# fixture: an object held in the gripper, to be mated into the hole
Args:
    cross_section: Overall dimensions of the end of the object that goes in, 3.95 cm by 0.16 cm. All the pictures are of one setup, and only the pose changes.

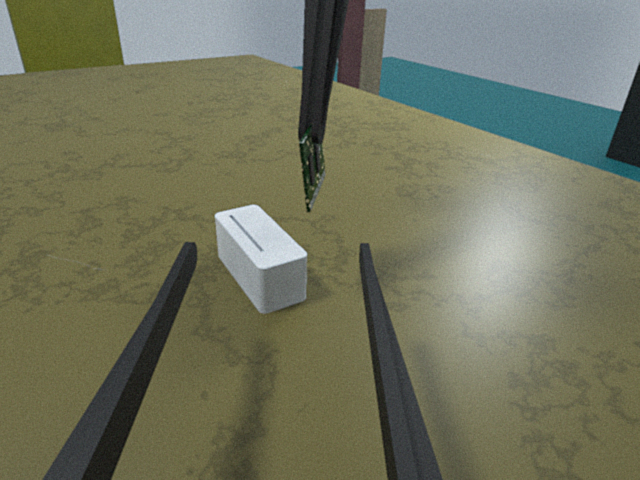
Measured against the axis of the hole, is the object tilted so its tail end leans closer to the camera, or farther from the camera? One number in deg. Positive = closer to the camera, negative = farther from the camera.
-1
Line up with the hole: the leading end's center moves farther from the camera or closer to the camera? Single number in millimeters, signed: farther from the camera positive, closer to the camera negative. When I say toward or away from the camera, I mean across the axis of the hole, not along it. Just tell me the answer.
7.6
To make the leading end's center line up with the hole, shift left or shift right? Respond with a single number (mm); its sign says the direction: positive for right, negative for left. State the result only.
-34.0
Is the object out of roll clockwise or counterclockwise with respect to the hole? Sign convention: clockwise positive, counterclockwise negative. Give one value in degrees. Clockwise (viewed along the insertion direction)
41
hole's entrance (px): (245, 232)
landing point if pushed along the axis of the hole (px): (315, 239)
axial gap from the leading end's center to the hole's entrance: 24.8 mm

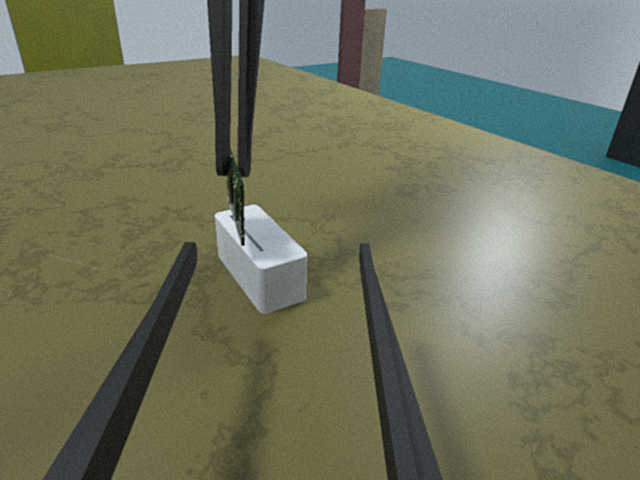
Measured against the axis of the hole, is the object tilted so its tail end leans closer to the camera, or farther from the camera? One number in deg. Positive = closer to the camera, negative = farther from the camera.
6
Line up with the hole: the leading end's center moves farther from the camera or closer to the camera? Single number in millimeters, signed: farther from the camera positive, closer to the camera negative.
6.8
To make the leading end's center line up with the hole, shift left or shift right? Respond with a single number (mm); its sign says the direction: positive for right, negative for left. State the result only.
4.4
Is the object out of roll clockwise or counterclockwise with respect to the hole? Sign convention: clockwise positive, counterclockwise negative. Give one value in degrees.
13
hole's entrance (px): (245, 232)
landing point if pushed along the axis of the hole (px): (236, 239)
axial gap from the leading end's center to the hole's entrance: 10.1 mm

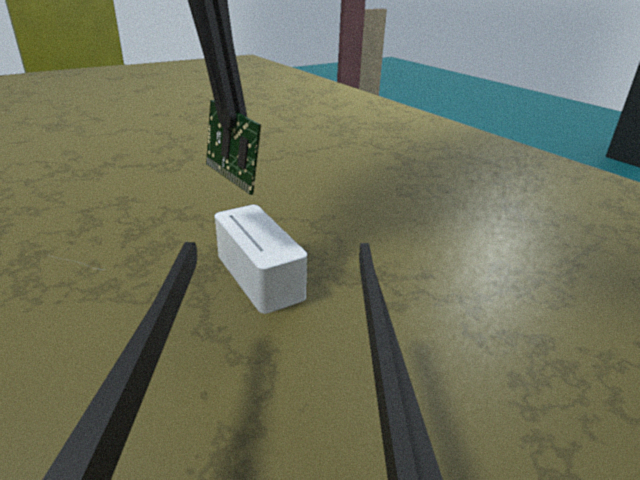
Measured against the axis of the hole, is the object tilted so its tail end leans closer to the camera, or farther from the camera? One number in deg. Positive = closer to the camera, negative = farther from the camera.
-3
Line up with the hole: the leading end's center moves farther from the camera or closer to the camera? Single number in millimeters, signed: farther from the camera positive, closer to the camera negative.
1.4
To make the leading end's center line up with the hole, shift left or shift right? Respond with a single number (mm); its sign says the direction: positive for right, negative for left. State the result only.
6.4
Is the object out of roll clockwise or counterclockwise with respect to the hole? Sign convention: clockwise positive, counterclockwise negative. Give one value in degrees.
-9
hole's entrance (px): (245, 232)
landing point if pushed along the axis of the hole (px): (232, 234)
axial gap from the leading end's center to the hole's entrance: 29.4 mm

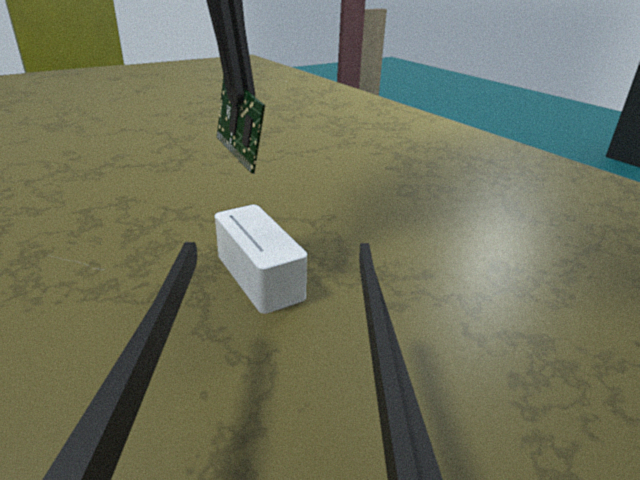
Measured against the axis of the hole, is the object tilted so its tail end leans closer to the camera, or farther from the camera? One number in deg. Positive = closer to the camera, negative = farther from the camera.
3
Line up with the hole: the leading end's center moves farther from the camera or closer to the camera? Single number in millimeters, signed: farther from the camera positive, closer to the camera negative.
-6.5
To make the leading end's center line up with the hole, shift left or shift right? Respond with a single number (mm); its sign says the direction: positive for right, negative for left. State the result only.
3.1
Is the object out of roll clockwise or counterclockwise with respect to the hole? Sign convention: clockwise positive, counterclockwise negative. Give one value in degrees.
-2
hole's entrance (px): (245, 232)
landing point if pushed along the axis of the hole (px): (238, 226)
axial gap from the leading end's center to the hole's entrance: 37.8 mm

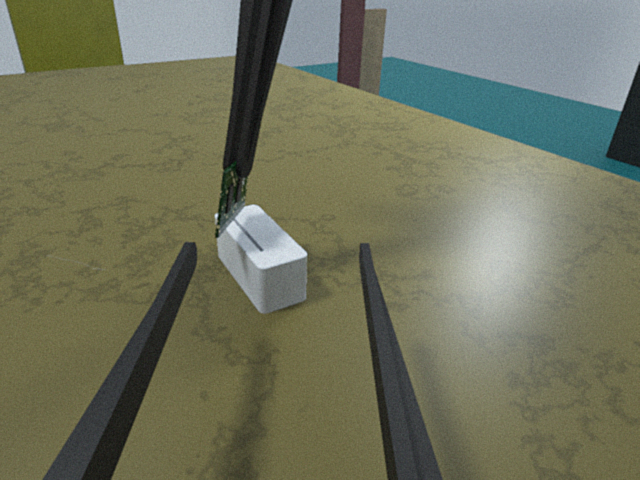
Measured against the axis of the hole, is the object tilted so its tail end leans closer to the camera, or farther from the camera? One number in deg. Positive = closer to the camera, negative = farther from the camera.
-4
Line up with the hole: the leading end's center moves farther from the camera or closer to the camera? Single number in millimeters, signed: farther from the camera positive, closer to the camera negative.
2.5
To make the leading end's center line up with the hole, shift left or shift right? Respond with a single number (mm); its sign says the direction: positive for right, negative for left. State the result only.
6.8
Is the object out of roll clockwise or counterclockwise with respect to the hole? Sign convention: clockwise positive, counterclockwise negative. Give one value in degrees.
40
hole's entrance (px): (245, 232)
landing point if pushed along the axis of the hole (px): (231, 235)
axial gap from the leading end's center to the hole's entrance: 7.7 mm

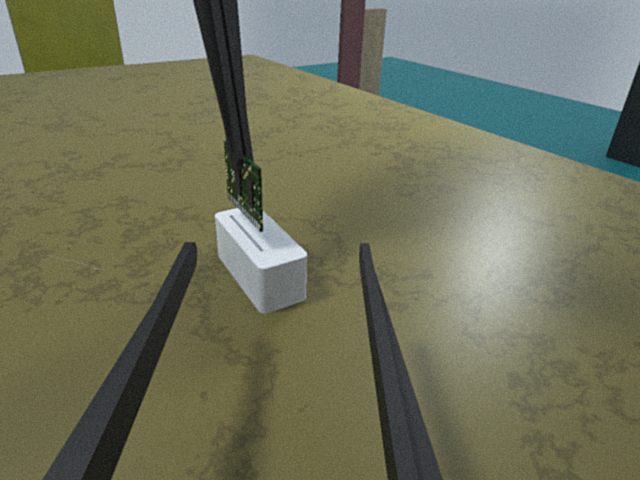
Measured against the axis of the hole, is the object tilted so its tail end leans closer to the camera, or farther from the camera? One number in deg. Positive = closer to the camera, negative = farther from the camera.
0
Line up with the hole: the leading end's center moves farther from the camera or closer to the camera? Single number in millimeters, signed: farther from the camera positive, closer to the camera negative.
0.0
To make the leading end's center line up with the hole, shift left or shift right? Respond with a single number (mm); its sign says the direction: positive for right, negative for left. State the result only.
0.0
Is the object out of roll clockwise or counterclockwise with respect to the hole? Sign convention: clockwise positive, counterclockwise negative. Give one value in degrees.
0
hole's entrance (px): (245, 232)
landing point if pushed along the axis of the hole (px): (245, 232)
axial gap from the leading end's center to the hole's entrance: 10.1 mm

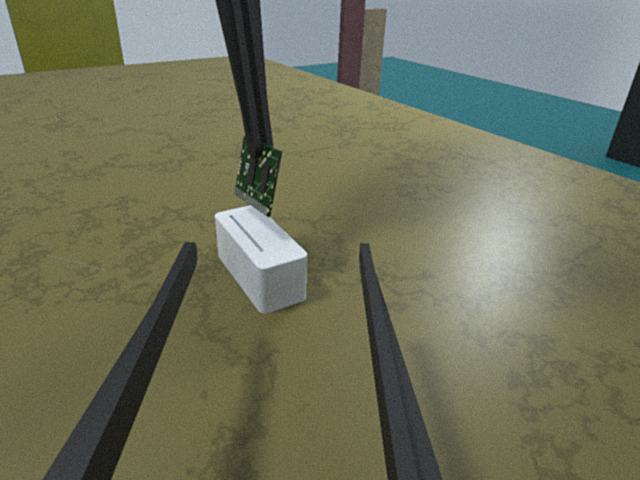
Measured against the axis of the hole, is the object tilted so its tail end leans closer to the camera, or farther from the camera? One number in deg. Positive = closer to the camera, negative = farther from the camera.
-13
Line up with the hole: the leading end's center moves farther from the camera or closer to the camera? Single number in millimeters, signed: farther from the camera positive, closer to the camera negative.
-6.5
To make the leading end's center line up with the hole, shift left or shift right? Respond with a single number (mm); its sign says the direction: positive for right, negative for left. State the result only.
-3.4
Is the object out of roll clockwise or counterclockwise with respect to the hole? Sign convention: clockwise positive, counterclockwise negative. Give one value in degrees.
0
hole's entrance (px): (245, 232)
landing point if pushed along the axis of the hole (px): (252, 225)
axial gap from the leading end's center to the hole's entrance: 11.5 mm

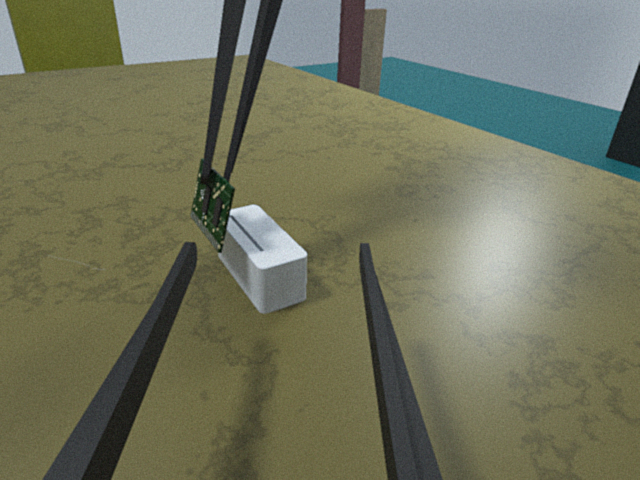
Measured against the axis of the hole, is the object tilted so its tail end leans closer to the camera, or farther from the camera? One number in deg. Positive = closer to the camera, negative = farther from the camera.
-6
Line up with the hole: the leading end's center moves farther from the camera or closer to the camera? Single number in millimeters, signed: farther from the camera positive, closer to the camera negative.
4.0
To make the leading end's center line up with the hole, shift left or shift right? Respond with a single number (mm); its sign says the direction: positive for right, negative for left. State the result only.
19.3
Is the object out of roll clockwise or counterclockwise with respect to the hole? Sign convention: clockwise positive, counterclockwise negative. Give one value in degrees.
0
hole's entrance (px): (245, 232)
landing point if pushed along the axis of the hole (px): (205, 239)
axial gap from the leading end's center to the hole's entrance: 3.0 mm
